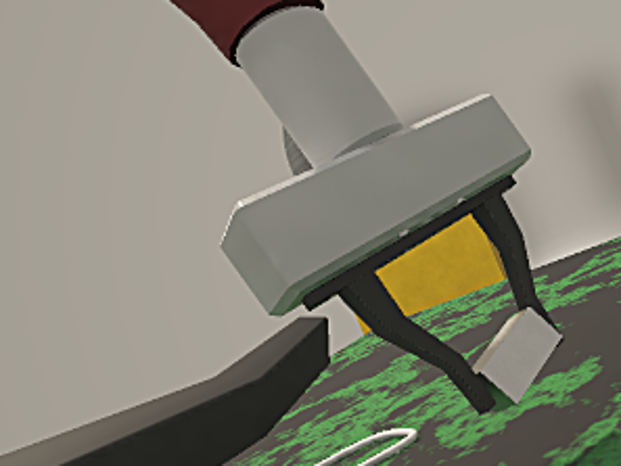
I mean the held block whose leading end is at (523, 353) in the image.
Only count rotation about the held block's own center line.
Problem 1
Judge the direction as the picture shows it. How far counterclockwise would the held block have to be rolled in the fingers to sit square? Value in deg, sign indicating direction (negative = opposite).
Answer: -12
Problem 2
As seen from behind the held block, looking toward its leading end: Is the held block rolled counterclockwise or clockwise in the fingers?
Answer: Clockwise
